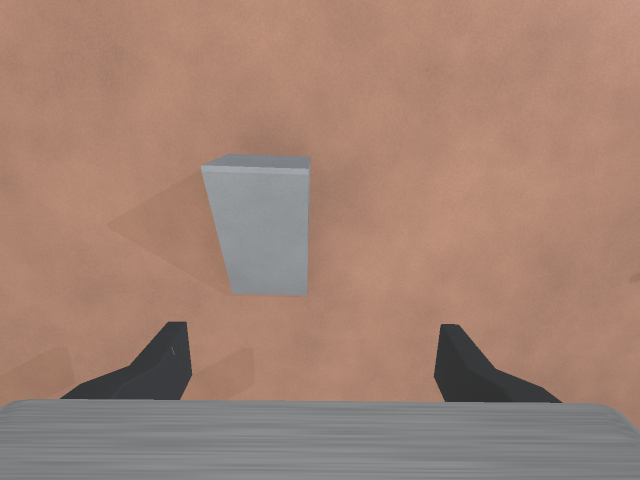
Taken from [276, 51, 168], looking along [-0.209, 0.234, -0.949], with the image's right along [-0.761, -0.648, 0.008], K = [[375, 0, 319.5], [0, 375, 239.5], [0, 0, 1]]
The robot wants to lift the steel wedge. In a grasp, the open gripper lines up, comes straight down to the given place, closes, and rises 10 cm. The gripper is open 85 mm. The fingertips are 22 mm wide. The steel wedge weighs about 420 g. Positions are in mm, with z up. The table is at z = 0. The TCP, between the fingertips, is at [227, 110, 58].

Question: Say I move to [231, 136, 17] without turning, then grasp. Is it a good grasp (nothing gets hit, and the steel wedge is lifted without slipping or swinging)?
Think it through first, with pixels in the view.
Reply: Open fingertips: [178, 329] and [362, 331]
Their height above the table: 17 mm
Way in: clear.
Between the pads: nothing. They close 14 mm short of it.
Answer: No

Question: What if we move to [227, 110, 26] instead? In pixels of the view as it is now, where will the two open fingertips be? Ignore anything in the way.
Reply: [214, 304] and [413, 306]

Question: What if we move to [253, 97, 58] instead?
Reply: [145, 279] and [409, 282]

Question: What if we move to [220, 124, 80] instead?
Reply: [159, 435] and [440, 437]

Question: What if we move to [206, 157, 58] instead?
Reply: [165, 461] and [386, 462]

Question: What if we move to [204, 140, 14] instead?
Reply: [223, 361] and [398, 363]

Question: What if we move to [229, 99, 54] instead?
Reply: [206, 317] and [451, 320]

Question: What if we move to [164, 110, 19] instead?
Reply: [327, 373] and [503, 375]
